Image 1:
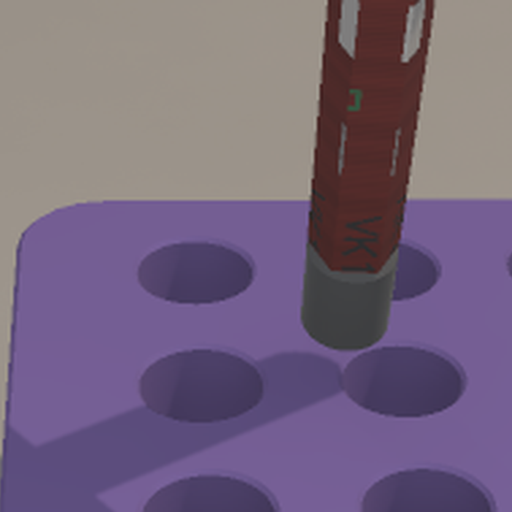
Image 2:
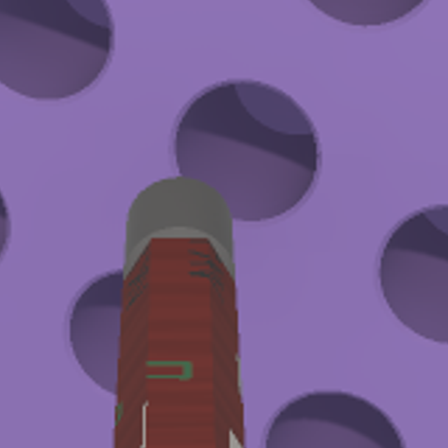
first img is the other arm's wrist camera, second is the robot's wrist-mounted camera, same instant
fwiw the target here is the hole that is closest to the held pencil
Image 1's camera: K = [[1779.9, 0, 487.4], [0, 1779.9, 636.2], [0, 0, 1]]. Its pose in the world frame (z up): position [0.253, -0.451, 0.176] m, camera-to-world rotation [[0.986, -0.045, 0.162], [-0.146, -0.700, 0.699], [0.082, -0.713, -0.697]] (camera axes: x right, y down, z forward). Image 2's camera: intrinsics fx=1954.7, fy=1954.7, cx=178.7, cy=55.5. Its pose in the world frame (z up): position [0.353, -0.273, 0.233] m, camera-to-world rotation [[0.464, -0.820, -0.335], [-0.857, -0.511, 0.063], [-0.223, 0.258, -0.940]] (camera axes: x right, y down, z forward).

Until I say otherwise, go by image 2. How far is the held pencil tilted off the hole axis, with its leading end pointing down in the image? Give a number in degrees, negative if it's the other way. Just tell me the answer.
-5

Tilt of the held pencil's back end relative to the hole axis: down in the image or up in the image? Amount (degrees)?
down, 5°

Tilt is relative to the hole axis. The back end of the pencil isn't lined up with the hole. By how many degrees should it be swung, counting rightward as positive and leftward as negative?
-13°

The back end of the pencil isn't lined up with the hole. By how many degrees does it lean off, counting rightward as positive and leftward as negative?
+13°

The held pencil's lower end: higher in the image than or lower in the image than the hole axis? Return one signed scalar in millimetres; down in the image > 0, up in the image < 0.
5.4

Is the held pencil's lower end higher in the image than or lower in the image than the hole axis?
lower

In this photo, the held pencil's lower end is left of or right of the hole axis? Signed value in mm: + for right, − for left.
-5.4

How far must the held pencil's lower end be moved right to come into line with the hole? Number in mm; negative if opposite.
5.4
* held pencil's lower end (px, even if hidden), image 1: (344, 323)
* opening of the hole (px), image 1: (402, 377)
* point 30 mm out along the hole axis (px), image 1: (415, 162)
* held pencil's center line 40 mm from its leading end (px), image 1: (374, 63)
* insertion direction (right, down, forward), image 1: [-0.08, 0.71, 0.70]
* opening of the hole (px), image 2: (244, 154)
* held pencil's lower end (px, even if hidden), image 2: (179, 221)
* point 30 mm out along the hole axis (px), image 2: (180, 256)
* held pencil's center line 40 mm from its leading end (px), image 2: (179, 425)
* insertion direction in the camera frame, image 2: [0.22, -0.26, 0.94]
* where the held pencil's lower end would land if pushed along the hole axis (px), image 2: (193, 199)
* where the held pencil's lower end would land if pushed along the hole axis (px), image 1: (342, 368)

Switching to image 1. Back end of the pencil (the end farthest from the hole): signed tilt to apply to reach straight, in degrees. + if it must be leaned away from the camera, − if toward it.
13°

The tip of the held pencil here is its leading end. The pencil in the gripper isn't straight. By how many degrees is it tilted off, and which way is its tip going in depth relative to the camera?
13°, tip away from the camera
